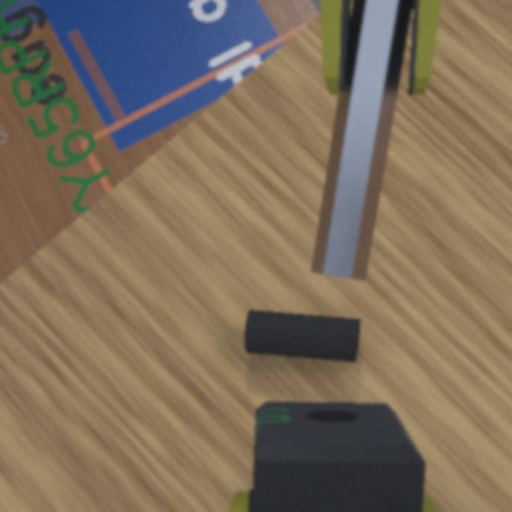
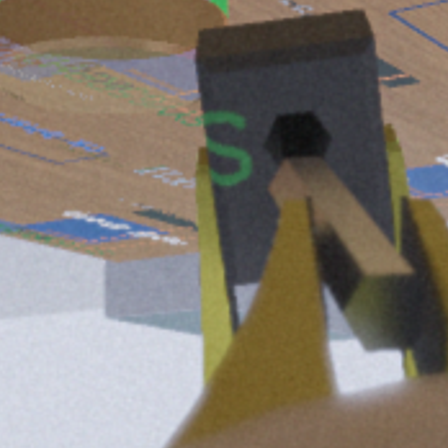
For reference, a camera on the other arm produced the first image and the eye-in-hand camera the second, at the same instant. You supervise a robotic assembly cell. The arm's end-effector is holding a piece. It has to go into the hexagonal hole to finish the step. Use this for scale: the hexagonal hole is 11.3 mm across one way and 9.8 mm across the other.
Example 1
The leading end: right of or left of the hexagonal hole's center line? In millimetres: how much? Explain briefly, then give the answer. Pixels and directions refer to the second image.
Leading end at x=303, y=187, hexagonal hole at x=297, y=141
Gap along the axis ≈ 25.9 mm
Pushed straight in, it lands at x=297, y=139
Its miss has a component of 0.0 px left
Scale that way ≈ 6.2 px/mm
Offset = 0.0 / 6.2 = 0.0 mm
=> 0.0 mm
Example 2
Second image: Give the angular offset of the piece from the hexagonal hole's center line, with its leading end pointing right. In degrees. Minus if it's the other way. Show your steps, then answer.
Leading end at x=303, y=187
50 mm back along its center line: x=374, y=291
If it were straight, that would be at x=318, y=320
The difference has a component of 58.3 px right
At about 8.94 px/mm, that's 58.3 / 8.94 = 6.5 mm
Its rear end leans asin(6.5 / 50) = 7° that way, so its leading end points left
=> -7
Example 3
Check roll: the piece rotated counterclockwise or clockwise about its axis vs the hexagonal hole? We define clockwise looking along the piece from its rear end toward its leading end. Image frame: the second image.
clockwise
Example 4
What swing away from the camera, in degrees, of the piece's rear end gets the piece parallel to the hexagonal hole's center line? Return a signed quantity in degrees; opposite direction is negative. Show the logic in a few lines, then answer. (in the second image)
Leading end at x=303, y=187
50 mm back along its center line: x=374, y=291
If it were straight, that would be at x=318, y=320
The difference has a component of 20.7 px toward the camera
At about 8.25 px/mm, that's 20.7 / 8.25 = 2.5 mm
Its rear end leans asin(2.5 / 50) = 3° that way, so its leading end points away from the camera
=> 3
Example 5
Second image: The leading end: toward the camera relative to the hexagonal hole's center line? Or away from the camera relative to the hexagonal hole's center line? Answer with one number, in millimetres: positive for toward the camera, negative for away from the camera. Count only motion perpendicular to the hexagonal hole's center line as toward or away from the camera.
0.4
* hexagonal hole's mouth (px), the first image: x=332, y=416
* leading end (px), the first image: x=338, y=276
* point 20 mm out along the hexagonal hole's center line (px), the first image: x=336, y=309
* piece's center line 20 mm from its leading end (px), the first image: x=357, y=161
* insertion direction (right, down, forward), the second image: [0.03, -0.34, 0.94]
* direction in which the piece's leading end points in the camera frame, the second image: [-0.10, -0.28, 0.96]
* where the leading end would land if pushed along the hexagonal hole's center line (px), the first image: x=332, y=415
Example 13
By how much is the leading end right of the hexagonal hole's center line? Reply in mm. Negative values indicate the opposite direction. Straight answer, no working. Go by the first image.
0.0
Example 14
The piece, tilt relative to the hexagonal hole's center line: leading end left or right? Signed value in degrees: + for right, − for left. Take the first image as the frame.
-7
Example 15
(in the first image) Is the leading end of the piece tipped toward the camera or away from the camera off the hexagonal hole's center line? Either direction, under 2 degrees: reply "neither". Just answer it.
toward
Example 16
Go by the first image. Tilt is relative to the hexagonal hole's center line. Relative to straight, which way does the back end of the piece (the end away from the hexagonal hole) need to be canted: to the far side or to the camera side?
Camera side
